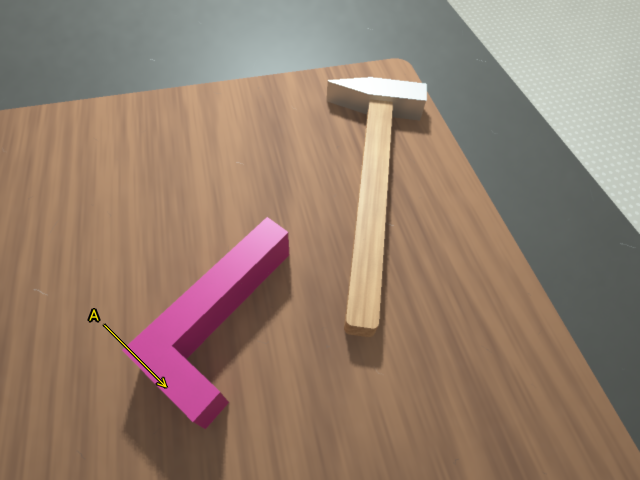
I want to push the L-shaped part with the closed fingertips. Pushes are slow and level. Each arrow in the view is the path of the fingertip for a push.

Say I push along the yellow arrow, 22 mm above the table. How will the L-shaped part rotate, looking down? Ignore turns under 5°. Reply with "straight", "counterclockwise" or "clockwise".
counterclockwise
